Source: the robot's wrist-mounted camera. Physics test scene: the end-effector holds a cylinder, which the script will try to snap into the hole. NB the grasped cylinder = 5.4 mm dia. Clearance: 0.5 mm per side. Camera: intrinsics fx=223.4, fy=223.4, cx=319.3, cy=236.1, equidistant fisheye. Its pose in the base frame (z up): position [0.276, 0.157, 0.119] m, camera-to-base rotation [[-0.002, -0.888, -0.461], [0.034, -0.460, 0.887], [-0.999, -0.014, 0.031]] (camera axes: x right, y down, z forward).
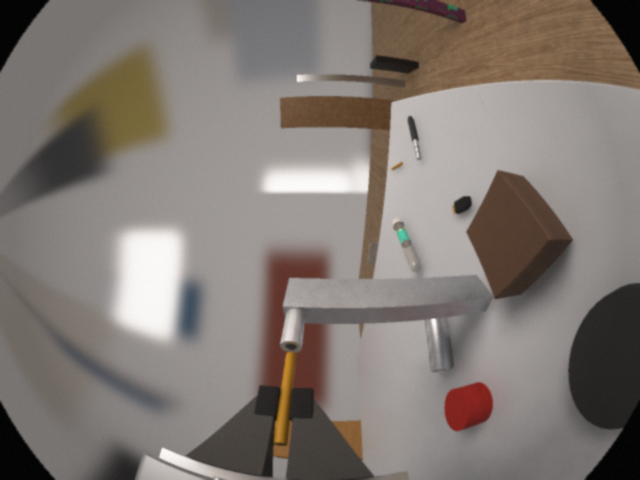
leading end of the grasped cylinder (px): (291, 355)
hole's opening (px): (290, 347)
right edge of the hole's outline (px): (296, 348)
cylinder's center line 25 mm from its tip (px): (286, 393)
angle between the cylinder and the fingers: 6°
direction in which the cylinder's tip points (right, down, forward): [0.00, -0.34, 0.94]
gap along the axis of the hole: 1.6 mm
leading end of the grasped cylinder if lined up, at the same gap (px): (290, 349)
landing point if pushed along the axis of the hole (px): (291, 352)
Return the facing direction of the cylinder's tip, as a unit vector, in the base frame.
[-0.13, 0.99, 0.03]
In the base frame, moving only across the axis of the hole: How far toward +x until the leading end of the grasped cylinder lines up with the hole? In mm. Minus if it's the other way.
+5.6
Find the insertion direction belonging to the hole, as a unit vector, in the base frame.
[0.00, 1.00, 0.00]
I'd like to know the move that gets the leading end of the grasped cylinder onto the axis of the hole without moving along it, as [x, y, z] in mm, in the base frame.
[5.6, 0.0, -0.1]
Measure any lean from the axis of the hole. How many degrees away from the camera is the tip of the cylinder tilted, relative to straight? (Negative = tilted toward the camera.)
8°
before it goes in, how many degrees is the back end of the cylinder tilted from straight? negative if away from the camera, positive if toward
+8°
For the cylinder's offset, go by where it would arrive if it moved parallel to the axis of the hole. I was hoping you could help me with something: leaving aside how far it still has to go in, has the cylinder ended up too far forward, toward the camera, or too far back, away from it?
back
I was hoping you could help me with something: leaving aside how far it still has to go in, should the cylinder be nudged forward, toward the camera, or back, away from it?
forward
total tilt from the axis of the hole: 8°
